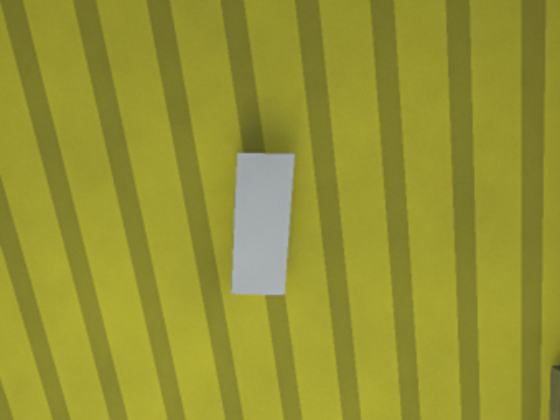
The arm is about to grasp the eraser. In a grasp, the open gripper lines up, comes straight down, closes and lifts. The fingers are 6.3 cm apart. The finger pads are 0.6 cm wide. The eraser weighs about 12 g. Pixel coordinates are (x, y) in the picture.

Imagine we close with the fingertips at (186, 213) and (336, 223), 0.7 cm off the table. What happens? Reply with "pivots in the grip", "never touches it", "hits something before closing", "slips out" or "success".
success
